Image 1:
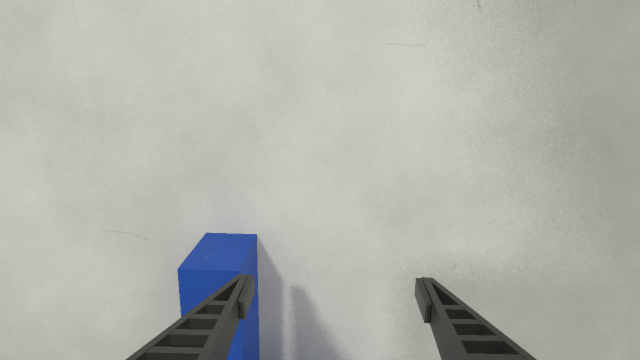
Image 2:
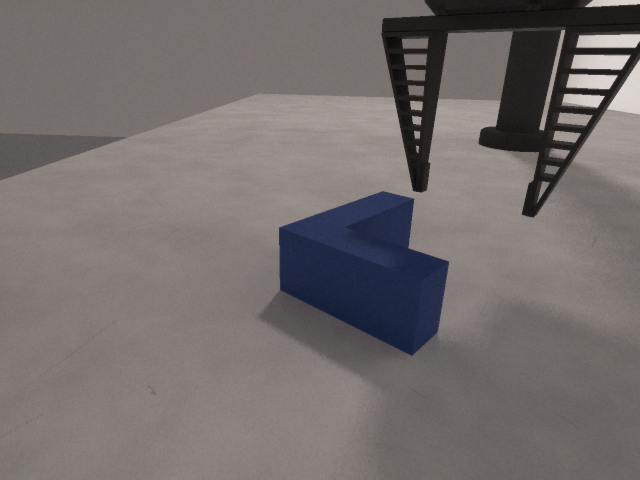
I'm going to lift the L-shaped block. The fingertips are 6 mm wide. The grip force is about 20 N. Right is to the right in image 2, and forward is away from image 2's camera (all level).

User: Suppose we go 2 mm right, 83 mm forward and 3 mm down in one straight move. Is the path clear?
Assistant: Yes.
